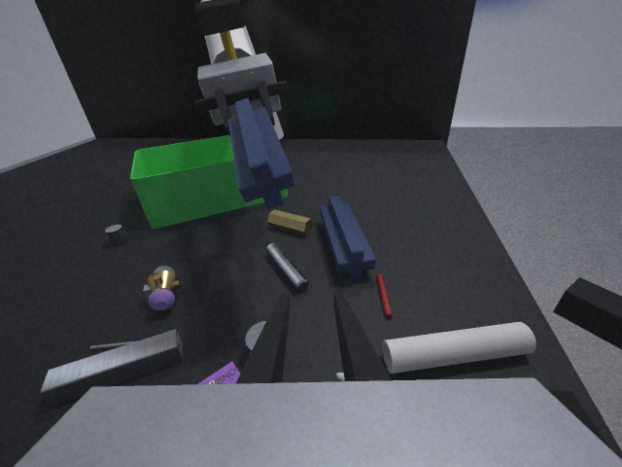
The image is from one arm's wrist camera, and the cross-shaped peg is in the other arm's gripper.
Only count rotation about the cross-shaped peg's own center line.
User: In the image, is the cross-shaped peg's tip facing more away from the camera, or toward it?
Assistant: toward

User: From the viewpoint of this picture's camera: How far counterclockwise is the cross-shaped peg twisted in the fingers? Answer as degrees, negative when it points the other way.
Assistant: 6

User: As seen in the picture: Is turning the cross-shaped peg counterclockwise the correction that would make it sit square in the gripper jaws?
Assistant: no

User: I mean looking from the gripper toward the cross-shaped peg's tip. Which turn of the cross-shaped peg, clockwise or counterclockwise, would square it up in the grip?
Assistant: counterclockwise

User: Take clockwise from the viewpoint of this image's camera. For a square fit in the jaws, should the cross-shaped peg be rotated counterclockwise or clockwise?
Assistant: clockwise
